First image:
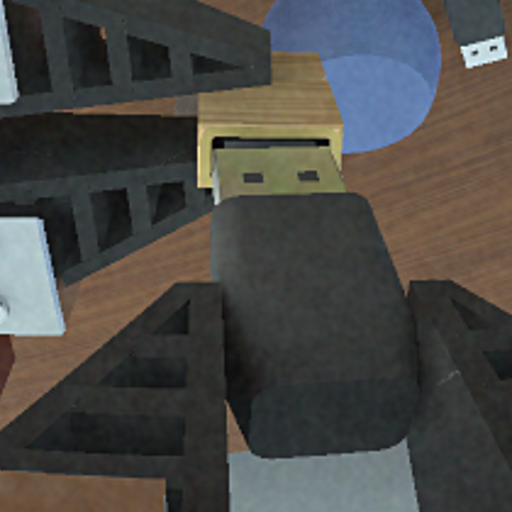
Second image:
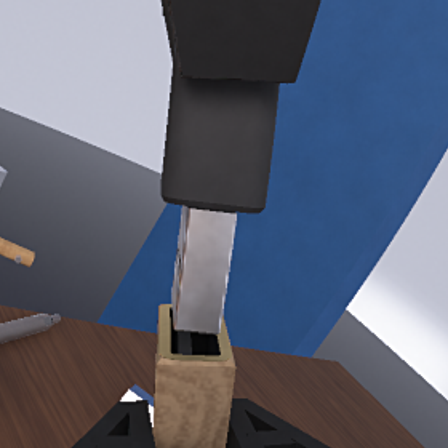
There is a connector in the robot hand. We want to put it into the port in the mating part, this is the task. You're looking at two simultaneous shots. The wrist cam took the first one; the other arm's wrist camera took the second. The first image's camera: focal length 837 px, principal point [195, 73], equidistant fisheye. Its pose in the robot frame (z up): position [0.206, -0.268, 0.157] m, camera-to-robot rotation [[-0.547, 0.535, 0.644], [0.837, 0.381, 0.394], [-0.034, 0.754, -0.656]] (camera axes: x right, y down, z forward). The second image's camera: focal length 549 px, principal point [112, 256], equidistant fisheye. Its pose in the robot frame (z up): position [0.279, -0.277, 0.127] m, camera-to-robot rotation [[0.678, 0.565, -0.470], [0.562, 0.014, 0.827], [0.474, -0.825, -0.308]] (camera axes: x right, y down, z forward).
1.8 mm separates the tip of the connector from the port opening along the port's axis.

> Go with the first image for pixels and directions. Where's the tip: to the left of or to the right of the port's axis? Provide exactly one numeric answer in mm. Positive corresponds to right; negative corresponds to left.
0
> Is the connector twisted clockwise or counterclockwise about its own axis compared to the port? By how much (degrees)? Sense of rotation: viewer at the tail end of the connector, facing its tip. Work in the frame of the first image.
0 deg
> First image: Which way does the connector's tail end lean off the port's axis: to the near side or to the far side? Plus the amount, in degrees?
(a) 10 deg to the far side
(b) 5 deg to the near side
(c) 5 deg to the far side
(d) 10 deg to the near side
c
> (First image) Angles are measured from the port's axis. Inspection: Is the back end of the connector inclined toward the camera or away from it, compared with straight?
The back end is inclined 5° away from the camera.
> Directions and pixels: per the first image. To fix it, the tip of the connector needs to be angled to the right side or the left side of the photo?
It needs to be angled to the right side.
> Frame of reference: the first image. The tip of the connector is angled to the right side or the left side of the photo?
It is angled to the left side.
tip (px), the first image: [271, 165]
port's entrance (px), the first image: [270, 158]
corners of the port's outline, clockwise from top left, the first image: [210, 136], [331, 137], [327, 179], [210, 178]
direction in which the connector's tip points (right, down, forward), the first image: [-0.05, -0.43, 0.90]
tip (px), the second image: [193, 313]
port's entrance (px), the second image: [193, 329]
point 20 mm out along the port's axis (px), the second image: [203, 139]
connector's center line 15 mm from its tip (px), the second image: [211, 171]
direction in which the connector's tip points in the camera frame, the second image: [-0.09, 0.97, 0.22]
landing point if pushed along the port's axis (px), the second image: [192, 329]
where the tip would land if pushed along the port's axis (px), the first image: [270, 157]
